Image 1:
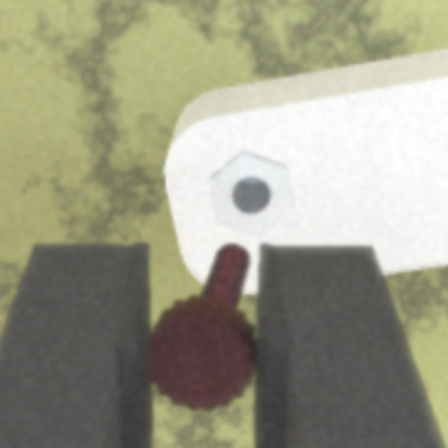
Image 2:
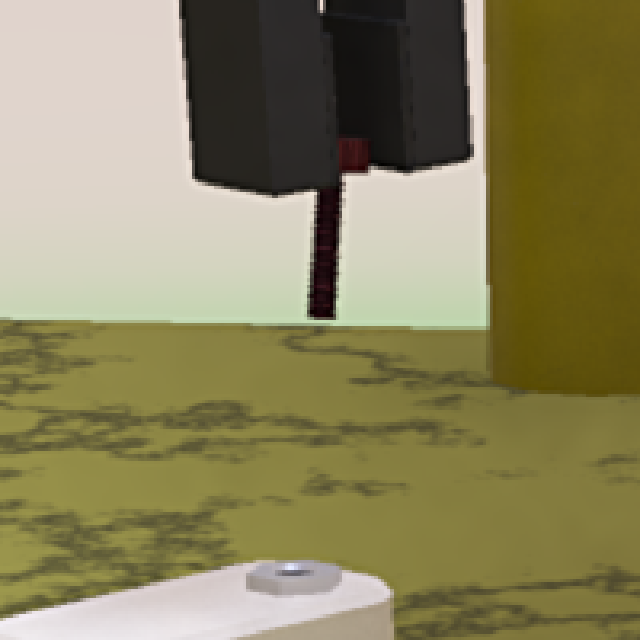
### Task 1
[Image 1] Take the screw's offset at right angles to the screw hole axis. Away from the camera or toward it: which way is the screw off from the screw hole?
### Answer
toward
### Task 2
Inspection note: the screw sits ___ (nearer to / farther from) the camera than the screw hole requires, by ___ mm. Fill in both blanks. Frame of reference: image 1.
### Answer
Nearer to, 6.9 mm
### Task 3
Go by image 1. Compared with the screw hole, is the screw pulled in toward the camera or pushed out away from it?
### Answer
Pulled in
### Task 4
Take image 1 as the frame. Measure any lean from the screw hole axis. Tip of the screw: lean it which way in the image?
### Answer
Left
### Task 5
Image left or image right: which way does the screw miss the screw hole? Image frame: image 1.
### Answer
Image left
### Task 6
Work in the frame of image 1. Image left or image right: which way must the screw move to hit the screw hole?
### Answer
Image right
